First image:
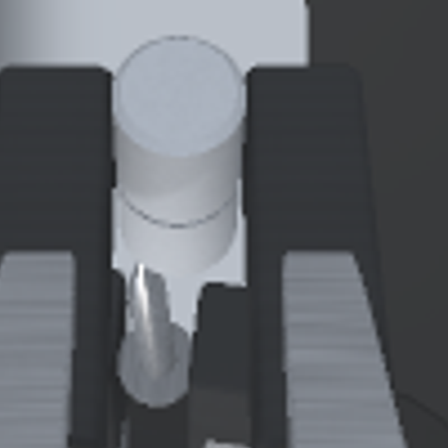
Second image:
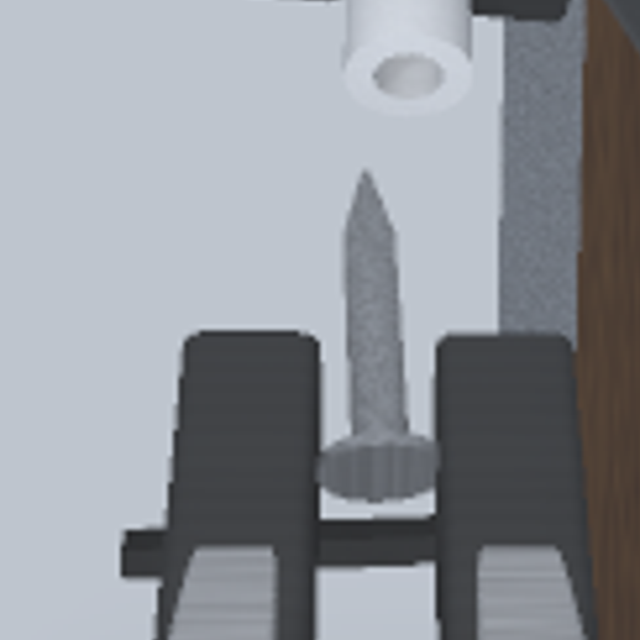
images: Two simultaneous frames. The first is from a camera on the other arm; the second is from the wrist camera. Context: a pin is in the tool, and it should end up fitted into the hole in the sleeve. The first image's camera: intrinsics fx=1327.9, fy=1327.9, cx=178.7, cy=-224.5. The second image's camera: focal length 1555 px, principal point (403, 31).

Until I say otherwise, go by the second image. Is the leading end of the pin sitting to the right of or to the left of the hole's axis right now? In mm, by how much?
Left, 3.8 mm

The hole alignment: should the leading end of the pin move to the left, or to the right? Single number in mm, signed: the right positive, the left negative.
3.8

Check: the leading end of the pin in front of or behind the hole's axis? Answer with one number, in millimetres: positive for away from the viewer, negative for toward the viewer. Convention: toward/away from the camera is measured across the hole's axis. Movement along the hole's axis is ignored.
-0.2

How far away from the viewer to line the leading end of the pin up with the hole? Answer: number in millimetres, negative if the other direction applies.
0.2
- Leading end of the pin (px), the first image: (141, 262)
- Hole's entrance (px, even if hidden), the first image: (178, 218)
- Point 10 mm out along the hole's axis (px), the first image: (178, 263)
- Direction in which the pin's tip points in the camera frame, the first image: [-0.05, -0.70, -0.71]
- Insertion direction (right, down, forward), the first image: [0.00, -0.70, -0.72]
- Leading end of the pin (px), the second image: (365, 171)
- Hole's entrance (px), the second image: (408, 76)
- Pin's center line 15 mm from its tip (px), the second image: (373, 327)
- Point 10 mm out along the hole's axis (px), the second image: (409, 167)
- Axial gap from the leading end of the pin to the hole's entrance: 10.6 mm
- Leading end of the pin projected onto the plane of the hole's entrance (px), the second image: (366, 75)
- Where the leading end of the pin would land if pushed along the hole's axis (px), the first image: (139, 215)
